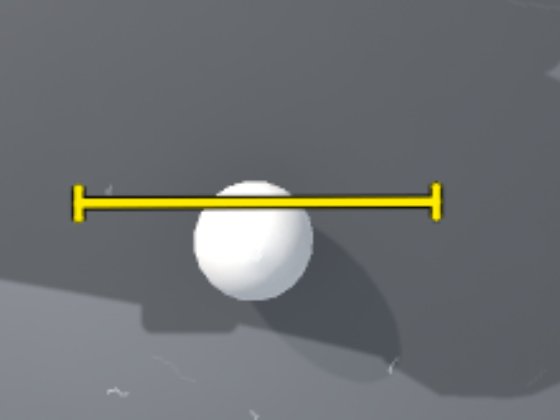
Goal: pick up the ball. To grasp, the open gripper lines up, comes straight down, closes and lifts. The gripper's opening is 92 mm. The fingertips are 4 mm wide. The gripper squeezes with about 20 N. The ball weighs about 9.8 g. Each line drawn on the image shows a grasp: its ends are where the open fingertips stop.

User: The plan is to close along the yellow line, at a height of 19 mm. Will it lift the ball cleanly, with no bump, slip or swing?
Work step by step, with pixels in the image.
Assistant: Open fingertips: [78, 203] and [436, 201]
Way in: clear.
The fingers overlap it by 10 mm from their tips.
They meet a corner or a slope.
That's too steep for friction to hold.
Answer: No.
